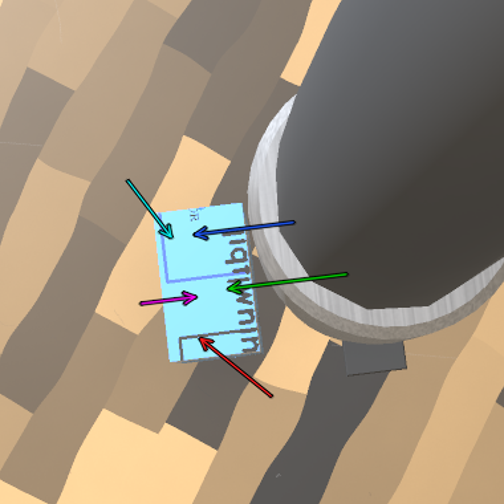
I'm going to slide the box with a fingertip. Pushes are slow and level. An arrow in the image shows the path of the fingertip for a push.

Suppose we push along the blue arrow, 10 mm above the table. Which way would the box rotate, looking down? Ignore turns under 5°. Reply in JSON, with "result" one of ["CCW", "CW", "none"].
{"result": "CCW"}
